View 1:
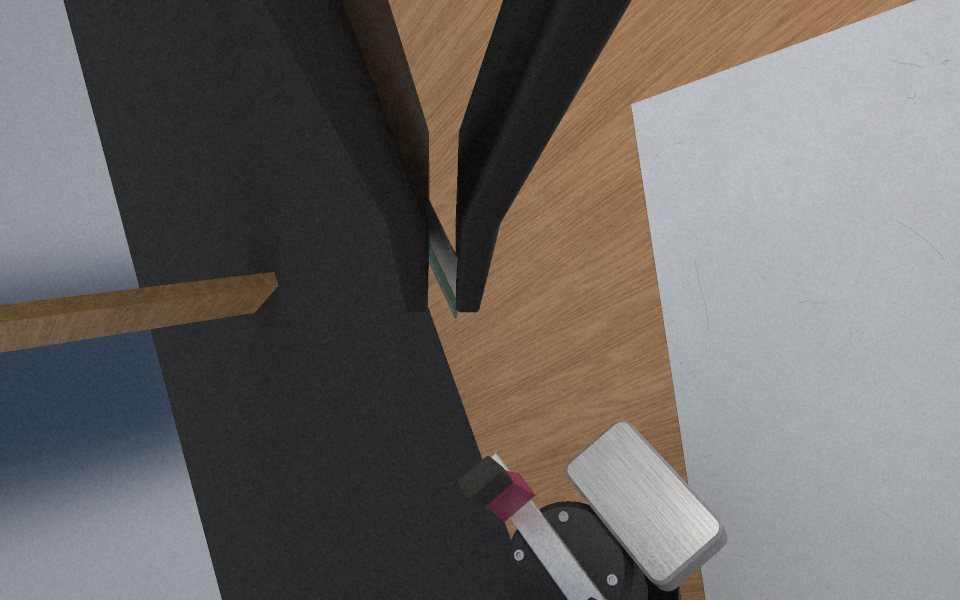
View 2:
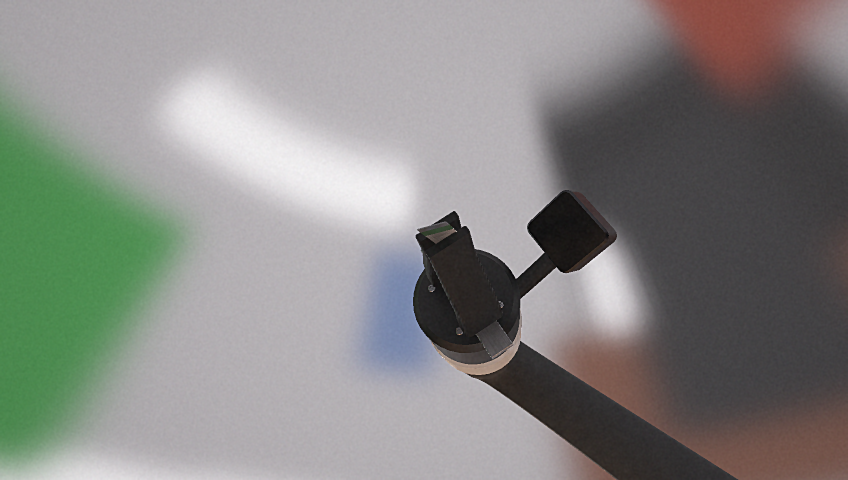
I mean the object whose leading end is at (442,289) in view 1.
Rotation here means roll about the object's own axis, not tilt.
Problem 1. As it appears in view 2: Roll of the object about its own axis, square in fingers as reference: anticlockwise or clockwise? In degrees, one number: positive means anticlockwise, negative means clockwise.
-24

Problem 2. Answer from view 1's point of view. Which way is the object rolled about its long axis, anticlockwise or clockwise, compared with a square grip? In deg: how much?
24° anticlockwise

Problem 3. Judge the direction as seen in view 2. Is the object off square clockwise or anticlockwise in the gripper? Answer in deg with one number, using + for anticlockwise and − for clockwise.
-24

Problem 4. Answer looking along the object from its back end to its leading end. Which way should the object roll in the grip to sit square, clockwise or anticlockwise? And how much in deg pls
24° clockwise
